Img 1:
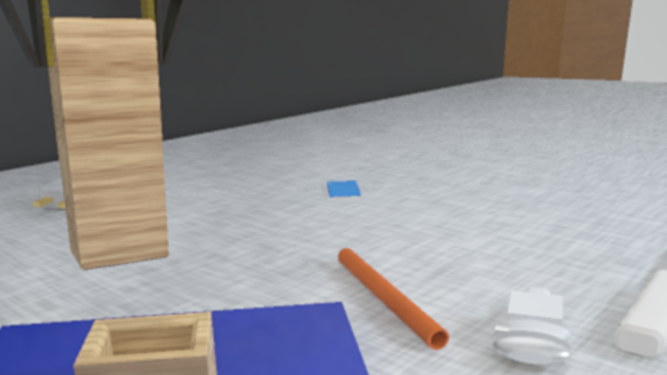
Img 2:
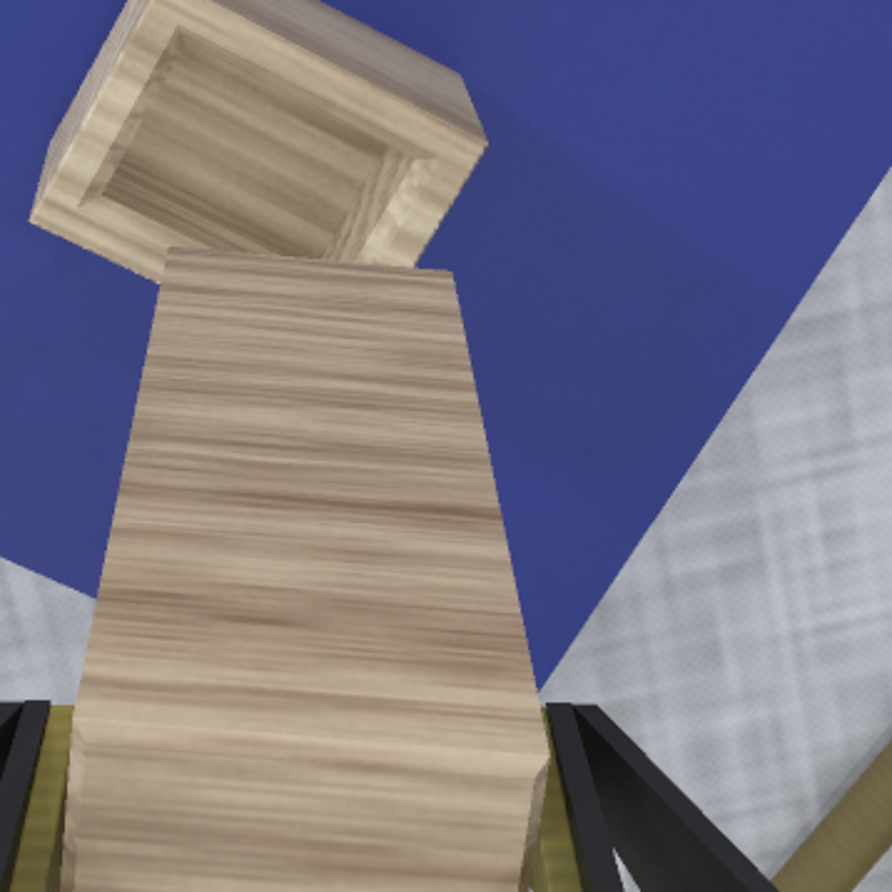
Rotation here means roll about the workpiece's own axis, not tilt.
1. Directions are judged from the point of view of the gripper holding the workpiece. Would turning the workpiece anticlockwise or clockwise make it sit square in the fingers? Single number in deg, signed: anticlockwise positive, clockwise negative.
+5

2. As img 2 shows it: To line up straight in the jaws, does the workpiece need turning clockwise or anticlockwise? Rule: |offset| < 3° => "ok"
anticlockwise

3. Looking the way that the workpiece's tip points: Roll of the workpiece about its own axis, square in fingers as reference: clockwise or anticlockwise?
clockwise

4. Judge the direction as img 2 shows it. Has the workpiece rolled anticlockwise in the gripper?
no
